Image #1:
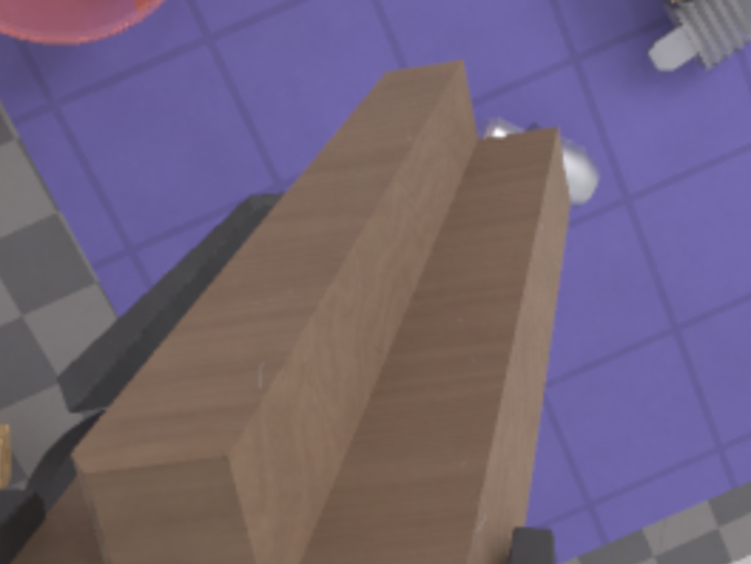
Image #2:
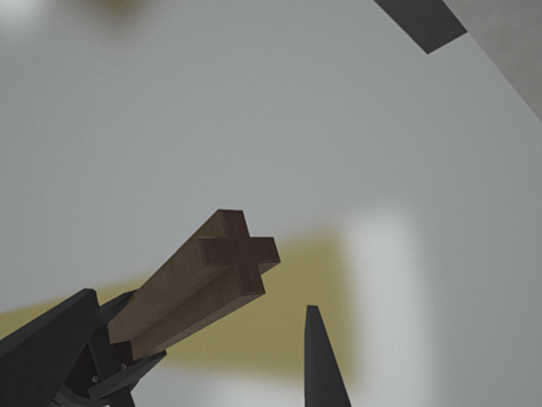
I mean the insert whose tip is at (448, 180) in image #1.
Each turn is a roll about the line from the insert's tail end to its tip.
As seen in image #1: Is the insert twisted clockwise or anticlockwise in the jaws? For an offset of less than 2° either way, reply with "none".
anticlockwise
